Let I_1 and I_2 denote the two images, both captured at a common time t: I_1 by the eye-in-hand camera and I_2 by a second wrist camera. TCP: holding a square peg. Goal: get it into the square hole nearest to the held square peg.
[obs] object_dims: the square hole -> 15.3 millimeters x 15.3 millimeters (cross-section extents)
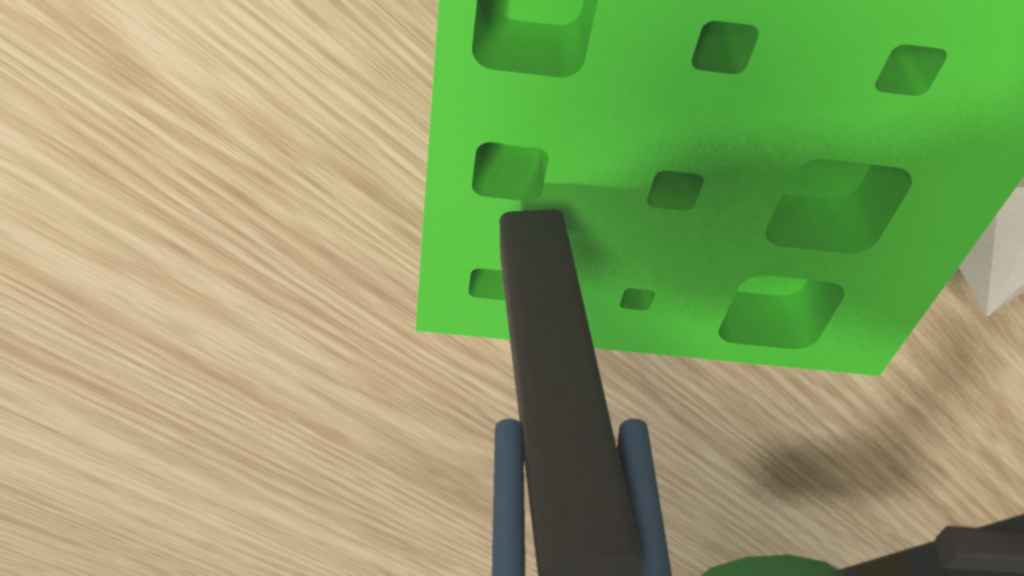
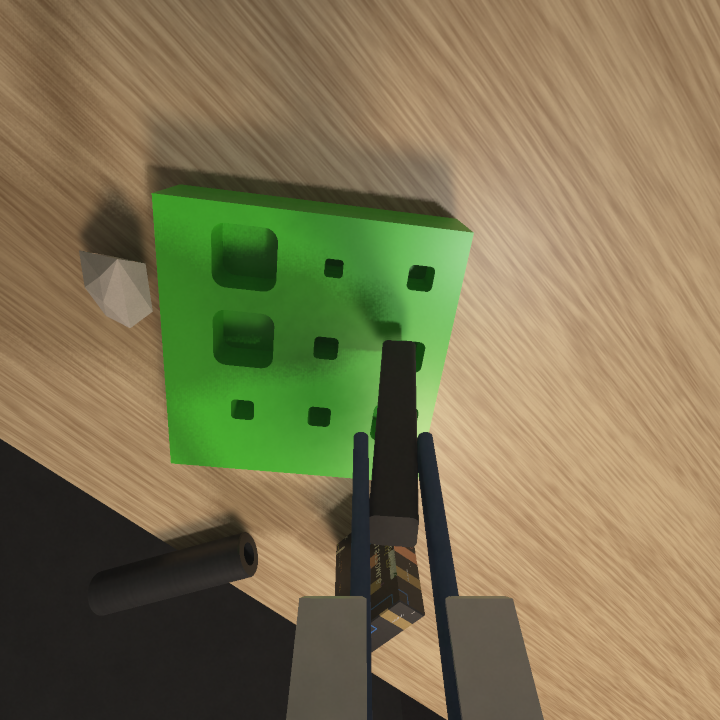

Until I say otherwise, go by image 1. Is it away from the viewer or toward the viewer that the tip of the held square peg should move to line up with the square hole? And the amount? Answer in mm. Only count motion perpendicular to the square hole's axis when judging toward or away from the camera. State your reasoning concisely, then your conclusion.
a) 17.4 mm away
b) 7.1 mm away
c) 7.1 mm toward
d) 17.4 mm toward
Image 1: tip at [531, 237], square hole at [509, 172]
Image 2: tip at [398, 354], square hole at [406, 356]
Let g be the gap along the axis, d the offset away from image 1's camera, and s the offset to the right in image 1
s ≈ 5.0 mm
In image 1 it looks 13.2 mm out along the axis: 0.65 g + 0.76 d - 0.02 s = 13.2
In image 2 it looks -1.8 mm out along the axis: 0.45 g - 0.86 d - 0.24 s = -1.8
Solving: g = 12.2 mm, d = 7.1 mm
Final answer: c
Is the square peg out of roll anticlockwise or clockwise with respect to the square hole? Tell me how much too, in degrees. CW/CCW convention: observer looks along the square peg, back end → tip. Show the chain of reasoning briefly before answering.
Across its tip, its midline runs from [499, 238] to [563, 235]
Matched to the square hole, that would run from [499, 235] to [563, 238]
So it's rolled about 7° anticlockwise
Final answer: anticlockwise, 7 degrees
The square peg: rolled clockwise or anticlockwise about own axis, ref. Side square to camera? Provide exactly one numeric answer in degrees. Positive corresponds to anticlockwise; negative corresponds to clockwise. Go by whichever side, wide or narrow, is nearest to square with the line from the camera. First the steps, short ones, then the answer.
Across its tip, its midline runs from [499, 238] to [563, 235]
Square to the camera, that would run from [499, 242] to [563, 231]
So it's rolled about 8° clockwise
Final answer: -8
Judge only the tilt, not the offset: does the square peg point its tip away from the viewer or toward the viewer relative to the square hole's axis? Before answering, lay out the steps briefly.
If it were straight, the square peg would be seen about 45° from end-on
It's seen about 35° from end-on
Its back end leans 45 - 35 = 10° toward the viewer, so its tip points away from the viewer
Final answer: away
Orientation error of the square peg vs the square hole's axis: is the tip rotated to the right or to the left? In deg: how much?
left, 6 degrees
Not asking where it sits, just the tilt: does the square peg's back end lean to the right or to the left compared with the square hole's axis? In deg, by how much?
right, 6 degrees
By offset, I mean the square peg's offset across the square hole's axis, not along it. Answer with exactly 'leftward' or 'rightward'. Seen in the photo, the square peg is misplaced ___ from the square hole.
rightward
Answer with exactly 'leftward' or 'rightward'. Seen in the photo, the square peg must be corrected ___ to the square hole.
leftward
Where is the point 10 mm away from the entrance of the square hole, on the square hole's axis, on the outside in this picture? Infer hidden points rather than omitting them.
[508, 204]
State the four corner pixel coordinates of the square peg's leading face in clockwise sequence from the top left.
[499, 211], [564, 208], [562, 261], [500, 264]
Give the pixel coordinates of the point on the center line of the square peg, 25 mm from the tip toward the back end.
[544, 313]
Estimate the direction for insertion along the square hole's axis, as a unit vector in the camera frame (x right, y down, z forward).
[0.03, -0.74, 0.67]
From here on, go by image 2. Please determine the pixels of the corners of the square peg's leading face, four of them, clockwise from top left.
[382, 339], [415, 341], [413, 367], [381, 366]
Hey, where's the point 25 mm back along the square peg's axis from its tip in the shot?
[397, 393]
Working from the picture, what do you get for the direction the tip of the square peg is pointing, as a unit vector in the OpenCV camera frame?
[0.09, -0.59, 0.80]
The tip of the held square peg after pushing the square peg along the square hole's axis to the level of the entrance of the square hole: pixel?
[395, 342]
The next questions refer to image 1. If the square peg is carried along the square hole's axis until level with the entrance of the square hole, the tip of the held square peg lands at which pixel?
[532, 197]
